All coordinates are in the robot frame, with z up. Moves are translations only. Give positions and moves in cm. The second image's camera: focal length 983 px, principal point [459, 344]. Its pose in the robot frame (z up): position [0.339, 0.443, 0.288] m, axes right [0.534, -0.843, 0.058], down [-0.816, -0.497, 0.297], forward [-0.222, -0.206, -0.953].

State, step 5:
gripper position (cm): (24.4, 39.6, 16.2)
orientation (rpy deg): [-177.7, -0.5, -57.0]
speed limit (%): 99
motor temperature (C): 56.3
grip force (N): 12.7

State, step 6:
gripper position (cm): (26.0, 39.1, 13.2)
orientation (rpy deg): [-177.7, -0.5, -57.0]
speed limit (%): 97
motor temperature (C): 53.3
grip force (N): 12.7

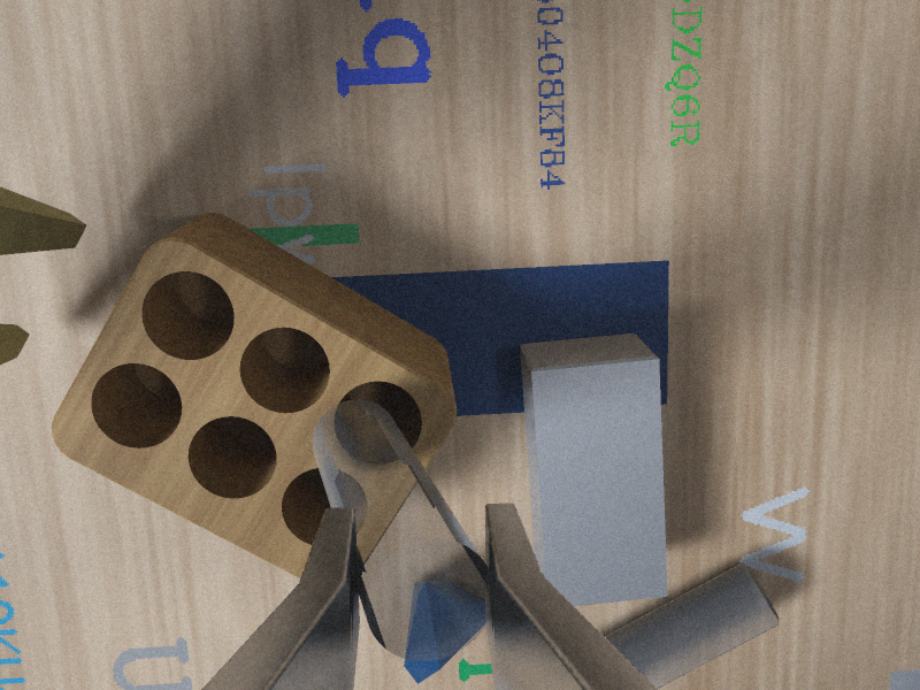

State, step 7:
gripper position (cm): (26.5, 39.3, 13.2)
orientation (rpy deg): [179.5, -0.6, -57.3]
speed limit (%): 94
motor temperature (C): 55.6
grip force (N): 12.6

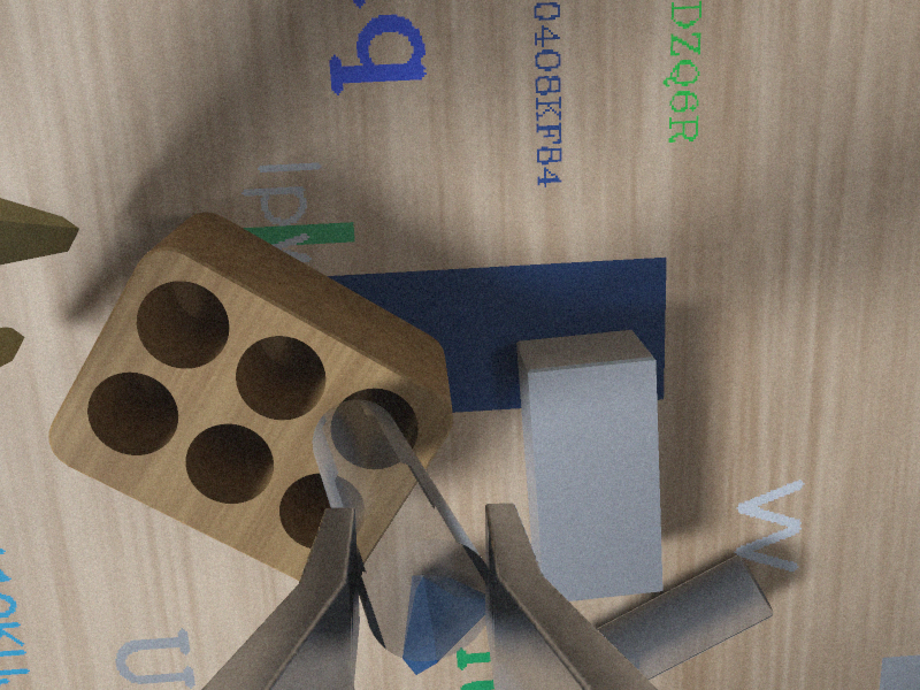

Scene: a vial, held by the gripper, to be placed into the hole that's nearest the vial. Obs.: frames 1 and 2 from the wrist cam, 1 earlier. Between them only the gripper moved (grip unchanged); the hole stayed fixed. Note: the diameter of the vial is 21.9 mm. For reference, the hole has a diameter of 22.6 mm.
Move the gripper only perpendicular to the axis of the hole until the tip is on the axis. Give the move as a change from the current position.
(0.4, -0.3, 0.0)

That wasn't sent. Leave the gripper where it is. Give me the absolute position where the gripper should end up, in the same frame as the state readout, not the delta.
(26.5, 39.3, 13.2)

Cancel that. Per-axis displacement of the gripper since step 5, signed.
(2.1, -0.3, -3.0)
